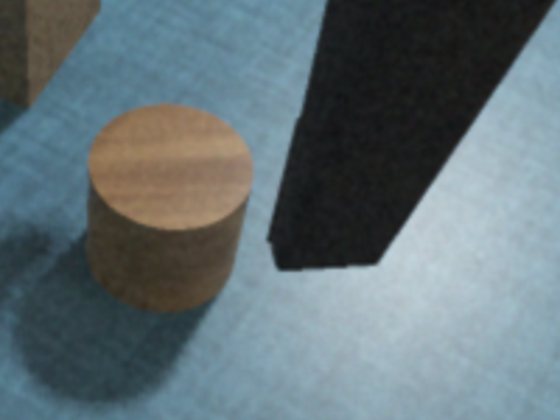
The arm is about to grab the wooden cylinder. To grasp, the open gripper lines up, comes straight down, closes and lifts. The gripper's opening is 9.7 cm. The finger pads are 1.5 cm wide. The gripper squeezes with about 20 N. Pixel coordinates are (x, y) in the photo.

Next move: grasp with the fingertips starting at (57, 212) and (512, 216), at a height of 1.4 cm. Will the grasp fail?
No.
